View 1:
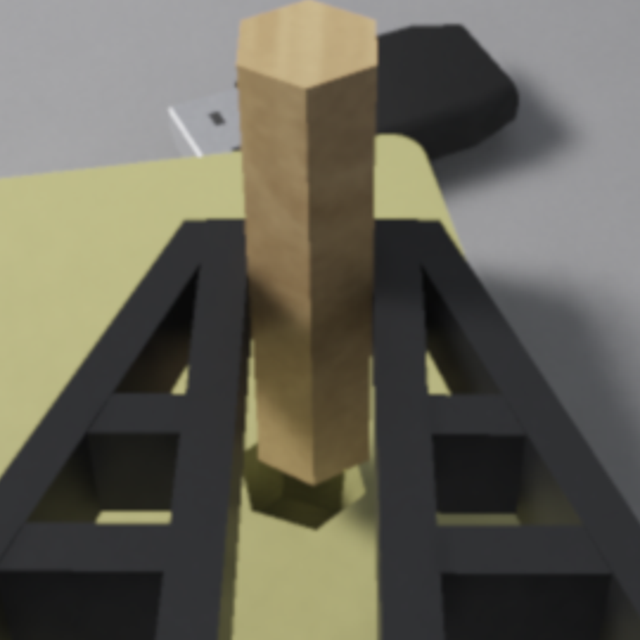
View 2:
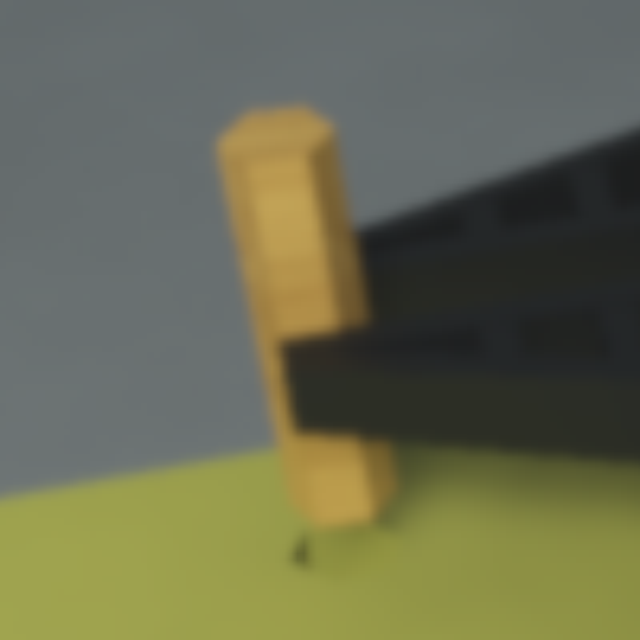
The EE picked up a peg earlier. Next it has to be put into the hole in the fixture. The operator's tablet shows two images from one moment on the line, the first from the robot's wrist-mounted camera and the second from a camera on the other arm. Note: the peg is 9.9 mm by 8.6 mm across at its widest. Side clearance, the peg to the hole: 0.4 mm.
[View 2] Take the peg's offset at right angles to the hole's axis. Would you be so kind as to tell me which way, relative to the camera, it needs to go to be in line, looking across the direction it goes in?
Toward the camera
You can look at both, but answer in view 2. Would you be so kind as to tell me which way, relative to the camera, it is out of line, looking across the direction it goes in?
Away from the camera
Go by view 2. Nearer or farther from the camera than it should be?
farther
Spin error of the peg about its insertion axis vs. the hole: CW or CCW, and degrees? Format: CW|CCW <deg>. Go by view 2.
CW 14
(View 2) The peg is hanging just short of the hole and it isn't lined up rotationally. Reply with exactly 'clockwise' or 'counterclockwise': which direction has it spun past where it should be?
clockwise
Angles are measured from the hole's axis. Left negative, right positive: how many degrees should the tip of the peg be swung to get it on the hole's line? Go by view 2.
-5°
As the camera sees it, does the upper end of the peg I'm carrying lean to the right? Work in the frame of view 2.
No
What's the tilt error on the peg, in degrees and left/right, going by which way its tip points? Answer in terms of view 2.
5° right
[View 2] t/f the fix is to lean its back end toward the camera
false
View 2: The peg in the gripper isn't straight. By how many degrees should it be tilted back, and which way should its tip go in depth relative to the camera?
4°, tip toward the camera
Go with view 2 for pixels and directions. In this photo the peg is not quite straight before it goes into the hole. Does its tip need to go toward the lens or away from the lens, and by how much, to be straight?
Toward the lens, 4°
